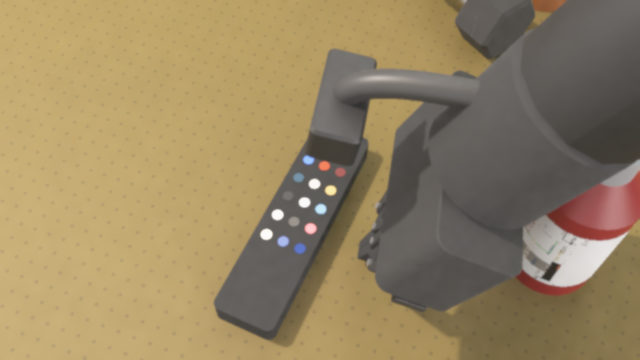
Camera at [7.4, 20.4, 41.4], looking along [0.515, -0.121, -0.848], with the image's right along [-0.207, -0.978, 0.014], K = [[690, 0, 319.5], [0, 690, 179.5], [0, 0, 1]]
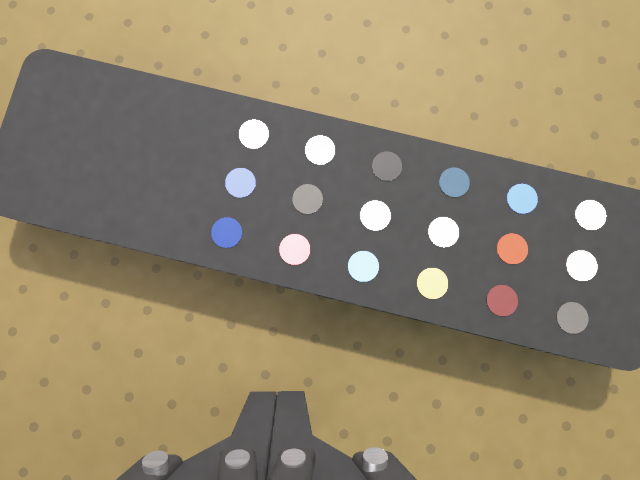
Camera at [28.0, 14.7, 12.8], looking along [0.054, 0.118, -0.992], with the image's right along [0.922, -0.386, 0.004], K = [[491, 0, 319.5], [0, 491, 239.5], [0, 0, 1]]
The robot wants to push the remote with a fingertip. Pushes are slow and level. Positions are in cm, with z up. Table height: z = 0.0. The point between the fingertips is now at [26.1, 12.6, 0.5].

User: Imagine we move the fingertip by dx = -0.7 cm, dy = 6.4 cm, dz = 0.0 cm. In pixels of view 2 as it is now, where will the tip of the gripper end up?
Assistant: [158, 189]

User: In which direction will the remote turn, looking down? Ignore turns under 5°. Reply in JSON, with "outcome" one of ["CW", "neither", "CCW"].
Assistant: {"outcome": "CW"}
